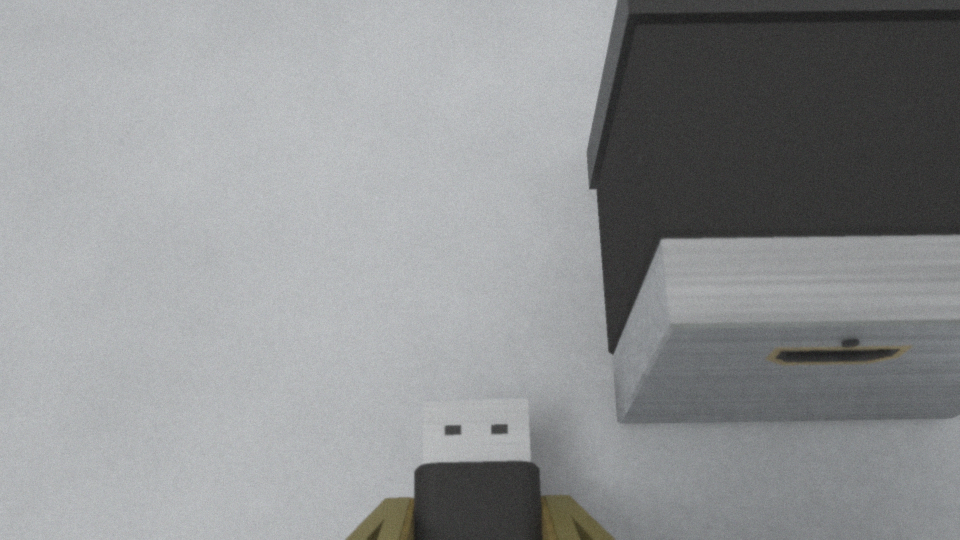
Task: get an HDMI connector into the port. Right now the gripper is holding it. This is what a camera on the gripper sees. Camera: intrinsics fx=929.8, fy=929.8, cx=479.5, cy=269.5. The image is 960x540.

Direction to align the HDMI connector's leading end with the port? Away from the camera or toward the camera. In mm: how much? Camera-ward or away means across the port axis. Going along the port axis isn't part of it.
toward, 6.5 mm
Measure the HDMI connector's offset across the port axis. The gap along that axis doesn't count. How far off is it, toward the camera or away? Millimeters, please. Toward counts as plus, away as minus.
-6.5 mm
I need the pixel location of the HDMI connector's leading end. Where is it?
(475, 402)
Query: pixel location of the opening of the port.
(834, 355)
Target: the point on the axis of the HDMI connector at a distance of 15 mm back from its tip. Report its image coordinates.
(477, 515)
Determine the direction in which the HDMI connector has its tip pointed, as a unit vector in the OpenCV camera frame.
[-0.02, -0.92, 0.40]
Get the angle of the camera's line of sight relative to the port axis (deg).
73°
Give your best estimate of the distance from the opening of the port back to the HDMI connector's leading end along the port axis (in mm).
1.1 mm
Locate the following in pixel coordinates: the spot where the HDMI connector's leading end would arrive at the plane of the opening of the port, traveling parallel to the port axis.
(475, 394)
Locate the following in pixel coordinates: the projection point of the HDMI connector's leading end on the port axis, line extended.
(835, 364)
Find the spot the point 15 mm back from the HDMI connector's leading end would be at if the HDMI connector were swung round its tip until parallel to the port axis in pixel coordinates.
(477, 515)
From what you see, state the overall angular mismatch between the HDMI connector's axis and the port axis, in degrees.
0°
